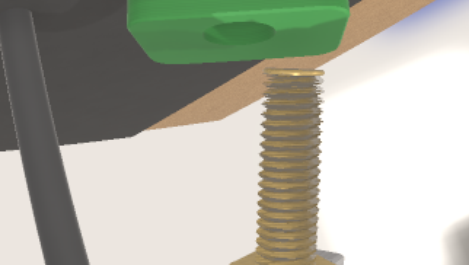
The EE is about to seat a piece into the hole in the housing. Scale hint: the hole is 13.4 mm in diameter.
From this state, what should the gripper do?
Tilt the piece's rear end 6.1° right and 16.3° to the near side, pivoting on its tip. Shift the piece 9.7 mm left and 4.9 mm to the near side. Then push it straight in.
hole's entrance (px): (239,34)
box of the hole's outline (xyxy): [202, 21, 275, 45]
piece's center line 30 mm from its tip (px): (287,224)
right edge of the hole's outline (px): (275,31)
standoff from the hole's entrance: 6.0 mm
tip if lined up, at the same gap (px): (240,65)
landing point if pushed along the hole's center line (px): (291,38)
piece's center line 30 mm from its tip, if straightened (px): (307,231)
